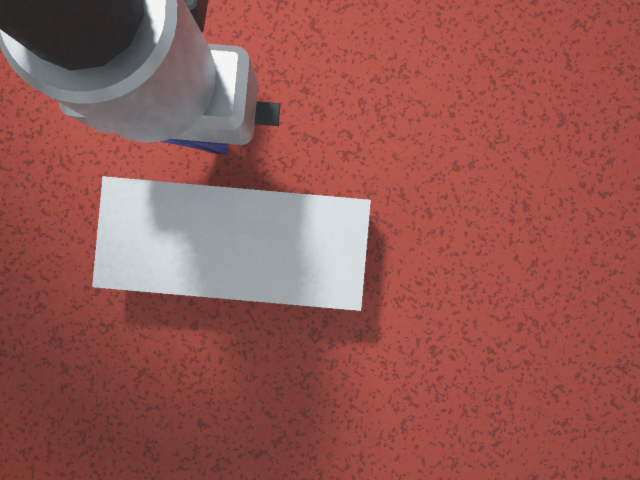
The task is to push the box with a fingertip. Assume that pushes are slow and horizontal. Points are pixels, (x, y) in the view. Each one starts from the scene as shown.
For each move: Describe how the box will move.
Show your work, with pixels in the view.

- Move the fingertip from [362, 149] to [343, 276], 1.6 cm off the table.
Center of mass: [238, 243]
Looking along the push, its line passes 7.9 cm left of the center of mass.
Pushing on the left turns it clockwise.
Answer: It slides, and turns clockwise by about 30° (seen from above).

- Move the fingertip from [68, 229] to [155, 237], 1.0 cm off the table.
Center of mass: [238, 243]
Looking along the push, its line passes 0.1 cm right of the center of mass.
That leaves almost no lever to turn it.
Answer: It slides along with almost no turn.

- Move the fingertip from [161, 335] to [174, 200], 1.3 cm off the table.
Center of mass: [238, 243]
Looking along the push, its line passes 5.4 cm left of the center of mass.
Pushing on the left turns it clockwise.
Answer: It slides, and turns clockwise by about 35° (seen from above).

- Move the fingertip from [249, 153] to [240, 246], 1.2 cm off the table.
Center of mass: [238, 243]
Looking along the push, its line passes 0.1 cm right of the center of mass.
That leaves almost no lever to turn it.
Answer: It slides along with almost no turn.

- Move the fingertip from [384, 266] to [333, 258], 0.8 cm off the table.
Center of mass: [238, 243]
The line of the push goes through the center of mass.
That leaves almost no lever to turn it.
Answer: It slides along with almost no turn.

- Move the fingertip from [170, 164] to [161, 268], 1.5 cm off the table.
Center of mass: [238, 243]
Looking along the push, its line passes 5.9 cm right of the center of mass.
Pushing on the right turns it counterclockwise.
Answer: It slides, and turns counterclockwise by about 35° (seen from above).
